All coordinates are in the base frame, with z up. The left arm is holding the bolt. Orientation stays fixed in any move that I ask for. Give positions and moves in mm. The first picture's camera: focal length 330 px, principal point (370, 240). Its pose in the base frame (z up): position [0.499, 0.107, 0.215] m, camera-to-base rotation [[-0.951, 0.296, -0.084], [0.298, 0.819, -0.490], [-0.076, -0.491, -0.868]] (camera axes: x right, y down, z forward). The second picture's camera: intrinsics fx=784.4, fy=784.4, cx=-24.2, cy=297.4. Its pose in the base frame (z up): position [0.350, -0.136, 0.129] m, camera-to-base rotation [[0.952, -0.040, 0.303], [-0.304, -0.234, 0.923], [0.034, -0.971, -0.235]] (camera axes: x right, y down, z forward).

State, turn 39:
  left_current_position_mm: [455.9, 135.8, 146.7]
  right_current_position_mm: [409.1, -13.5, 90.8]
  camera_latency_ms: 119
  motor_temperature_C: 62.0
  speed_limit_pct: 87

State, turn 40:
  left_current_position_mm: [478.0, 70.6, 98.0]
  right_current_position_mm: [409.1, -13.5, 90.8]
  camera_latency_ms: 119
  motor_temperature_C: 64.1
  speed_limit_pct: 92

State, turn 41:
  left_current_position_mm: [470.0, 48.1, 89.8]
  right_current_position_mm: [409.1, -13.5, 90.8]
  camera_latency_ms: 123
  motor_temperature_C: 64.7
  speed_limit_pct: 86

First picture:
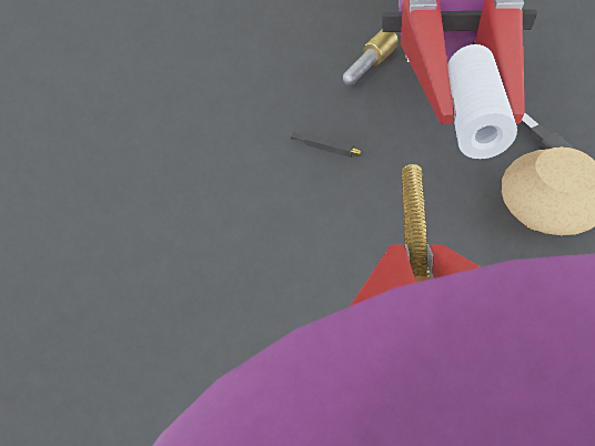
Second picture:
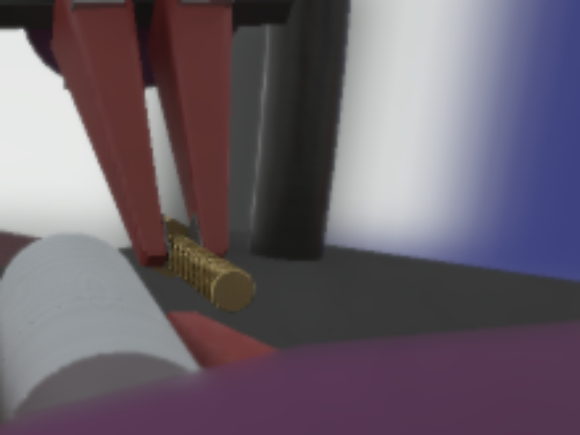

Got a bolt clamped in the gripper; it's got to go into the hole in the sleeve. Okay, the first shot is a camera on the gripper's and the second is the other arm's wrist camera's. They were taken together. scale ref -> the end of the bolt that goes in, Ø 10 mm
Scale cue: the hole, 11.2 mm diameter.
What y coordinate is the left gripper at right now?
48.1 mm
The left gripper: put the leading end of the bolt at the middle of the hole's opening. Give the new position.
[427.6, 42.1, 90.5]
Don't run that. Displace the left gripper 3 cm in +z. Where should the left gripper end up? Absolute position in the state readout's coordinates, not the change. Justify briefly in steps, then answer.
Now at [470.0, 48.1, 89.8]
Move by [0.0, 0.0, 30.0]
x: 470.0 + 0.0 = 470.0
y: 48.1 + 0.0 = 48.1
z: 89.8 + 30.0 = 119.8
Answer: [470.0, 48.1, 119.8]
